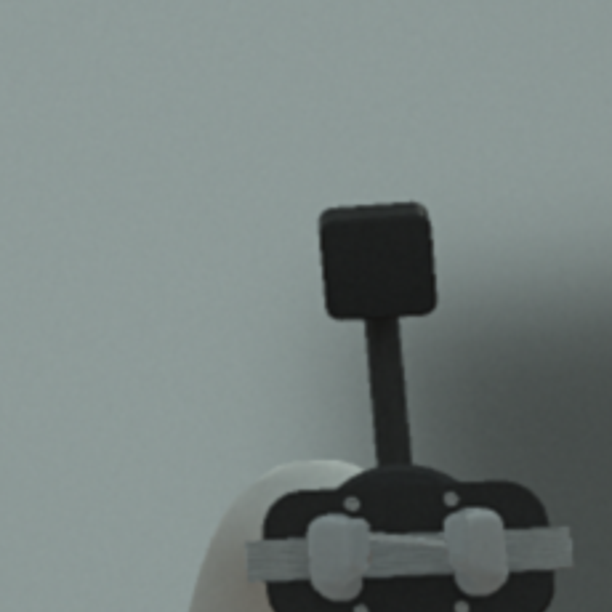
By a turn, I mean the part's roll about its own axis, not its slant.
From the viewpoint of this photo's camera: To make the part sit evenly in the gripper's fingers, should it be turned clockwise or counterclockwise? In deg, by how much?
counterclockwise, 8 deg
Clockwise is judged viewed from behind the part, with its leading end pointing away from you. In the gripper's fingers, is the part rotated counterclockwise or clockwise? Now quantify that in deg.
counterclockwise, 8 deg
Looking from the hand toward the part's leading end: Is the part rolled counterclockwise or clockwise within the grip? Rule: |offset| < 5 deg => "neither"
counterclockwise
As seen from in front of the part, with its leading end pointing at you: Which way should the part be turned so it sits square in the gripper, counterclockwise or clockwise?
counterclockwise
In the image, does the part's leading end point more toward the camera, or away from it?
toward
